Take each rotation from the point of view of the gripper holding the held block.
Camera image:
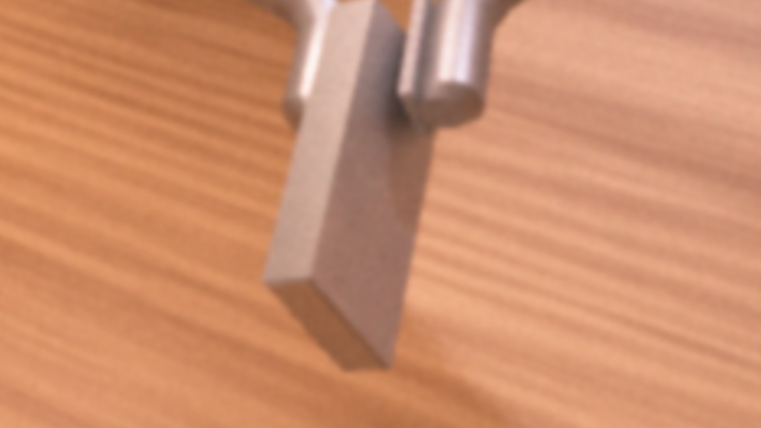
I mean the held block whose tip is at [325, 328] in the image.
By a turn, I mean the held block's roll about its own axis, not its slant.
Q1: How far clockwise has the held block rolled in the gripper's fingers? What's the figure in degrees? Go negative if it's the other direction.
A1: 9.0
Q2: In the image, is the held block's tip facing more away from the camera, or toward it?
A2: Toward
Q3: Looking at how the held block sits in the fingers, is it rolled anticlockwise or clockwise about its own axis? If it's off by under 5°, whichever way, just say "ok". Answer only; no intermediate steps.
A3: Clockwise
